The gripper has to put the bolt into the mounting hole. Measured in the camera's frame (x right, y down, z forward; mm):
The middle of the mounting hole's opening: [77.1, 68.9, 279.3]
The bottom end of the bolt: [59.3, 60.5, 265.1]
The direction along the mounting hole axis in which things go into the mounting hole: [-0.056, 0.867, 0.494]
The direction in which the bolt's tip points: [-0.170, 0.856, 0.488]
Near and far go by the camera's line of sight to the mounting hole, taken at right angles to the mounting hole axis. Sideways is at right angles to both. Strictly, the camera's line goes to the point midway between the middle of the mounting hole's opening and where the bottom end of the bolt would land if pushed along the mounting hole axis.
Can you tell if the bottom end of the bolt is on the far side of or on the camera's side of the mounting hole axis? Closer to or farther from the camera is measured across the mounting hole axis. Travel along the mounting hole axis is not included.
Camera's side
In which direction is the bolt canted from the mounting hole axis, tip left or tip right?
Left
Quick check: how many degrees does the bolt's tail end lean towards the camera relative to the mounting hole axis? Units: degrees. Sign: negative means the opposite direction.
-2
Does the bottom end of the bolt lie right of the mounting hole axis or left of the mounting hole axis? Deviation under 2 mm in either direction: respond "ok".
Left
